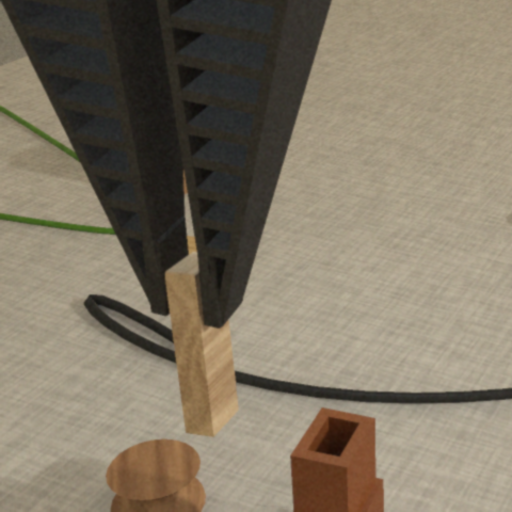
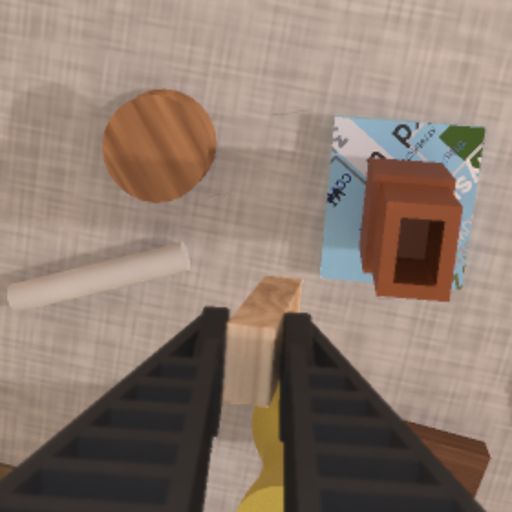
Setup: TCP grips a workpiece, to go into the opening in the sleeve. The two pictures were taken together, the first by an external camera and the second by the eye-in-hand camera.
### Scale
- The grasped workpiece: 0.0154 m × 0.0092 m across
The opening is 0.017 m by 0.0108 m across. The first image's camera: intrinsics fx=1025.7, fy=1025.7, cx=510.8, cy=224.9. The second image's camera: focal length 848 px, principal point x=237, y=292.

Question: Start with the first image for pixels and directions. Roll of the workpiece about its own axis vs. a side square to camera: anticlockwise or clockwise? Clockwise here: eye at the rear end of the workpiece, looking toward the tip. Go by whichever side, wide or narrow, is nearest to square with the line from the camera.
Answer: Clockwise
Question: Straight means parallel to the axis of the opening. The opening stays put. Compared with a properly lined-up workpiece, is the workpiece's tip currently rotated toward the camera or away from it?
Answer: The tip is rotated 8° toward the camera.
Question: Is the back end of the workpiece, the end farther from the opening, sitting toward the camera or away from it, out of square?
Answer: Away from it
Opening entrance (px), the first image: x=333, y=436
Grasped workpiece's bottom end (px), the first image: x=212, y=422
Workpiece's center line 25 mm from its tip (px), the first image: x=203, y=348
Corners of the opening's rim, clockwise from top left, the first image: x=328, y=416, x=359, y=422, x=339, y=456, x=306, y=450
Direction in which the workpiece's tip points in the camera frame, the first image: [0.00, 0.93, 0.36]
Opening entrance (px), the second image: x=418, y=252
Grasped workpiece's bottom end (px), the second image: x=281, y=307
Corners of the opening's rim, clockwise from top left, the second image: x=401, y=217, x=445, y=221, x=436, y=286, x=393, y=283
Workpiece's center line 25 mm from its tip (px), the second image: x=267, y=331
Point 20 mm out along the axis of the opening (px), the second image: x=428, y=275
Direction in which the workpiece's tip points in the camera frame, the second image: [0.17, -0.19, 0.97]
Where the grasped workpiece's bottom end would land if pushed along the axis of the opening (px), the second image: x=282, y=296
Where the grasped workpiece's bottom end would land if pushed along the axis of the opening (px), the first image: x=215, y=445
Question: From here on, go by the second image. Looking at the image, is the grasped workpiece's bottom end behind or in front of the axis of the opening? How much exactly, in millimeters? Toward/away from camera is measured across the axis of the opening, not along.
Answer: 8 mm behind
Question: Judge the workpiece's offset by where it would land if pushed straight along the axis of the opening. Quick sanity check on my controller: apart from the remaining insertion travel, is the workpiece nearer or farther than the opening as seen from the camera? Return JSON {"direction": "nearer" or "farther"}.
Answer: {"direction": "farther"}
